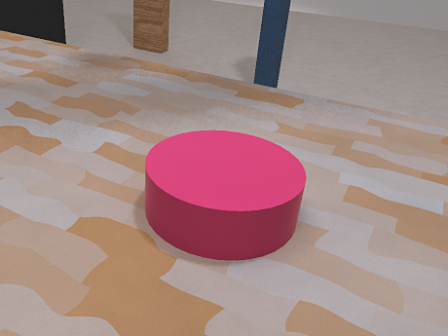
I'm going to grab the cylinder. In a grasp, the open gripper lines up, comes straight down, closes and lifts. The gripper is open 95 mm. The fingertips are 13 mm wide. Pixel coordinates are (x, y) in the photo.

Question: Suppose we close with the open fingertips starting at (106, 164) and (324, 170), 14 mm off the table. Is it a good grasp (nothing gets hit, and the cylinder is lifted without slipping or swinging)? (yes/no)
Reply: yes
